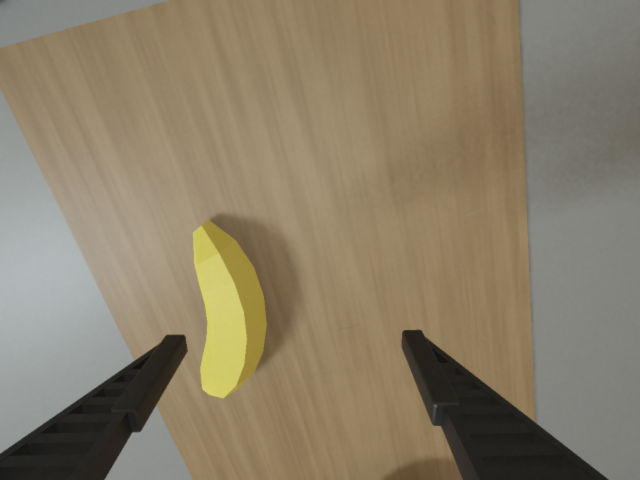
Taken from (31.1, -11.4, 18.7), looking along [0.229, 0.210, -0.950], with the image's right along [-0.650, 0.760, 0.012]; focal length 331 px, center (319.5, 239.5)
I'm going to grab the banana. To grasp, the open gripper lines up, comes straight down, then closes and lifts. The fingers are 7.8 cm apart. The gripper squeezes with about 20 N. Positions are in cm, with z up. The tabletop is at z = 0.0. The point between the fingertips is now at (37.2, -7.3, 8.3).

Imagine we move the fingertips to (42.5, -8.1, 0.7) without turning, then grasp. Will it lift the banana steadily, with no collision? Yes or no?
Yes
